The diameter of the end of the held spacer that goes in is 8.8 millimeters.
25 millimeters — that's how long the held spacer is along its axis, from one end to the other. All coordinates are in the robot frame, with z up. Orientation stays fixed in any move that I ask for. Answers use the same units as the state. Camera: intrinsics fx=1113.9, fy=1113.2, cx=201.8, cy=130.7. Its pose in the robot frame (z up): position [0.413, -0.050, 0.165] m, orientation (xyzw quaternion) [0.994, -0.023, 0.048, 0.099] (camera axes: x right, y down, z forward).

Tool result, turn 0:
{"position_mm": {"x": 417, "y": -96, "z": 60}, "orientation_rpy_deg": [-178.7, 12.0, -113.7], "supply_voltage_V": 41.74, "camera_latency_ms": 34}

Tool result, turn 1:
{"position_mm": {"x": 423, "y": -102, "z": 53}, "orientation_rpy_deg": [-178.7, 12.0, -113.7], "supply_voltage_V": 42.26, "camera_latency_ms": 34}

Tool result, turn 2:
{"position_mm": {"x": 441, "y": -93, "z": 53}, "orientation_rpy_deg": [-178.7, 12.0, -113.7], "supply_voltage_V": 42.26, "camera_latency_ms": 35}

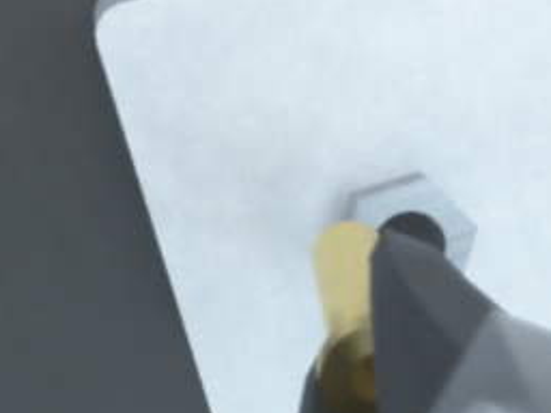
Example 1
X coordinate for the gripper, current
441 mm
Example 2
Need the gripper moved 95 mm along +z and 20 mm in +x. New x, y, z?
{"x": 461, "y": -93, "z": 148}
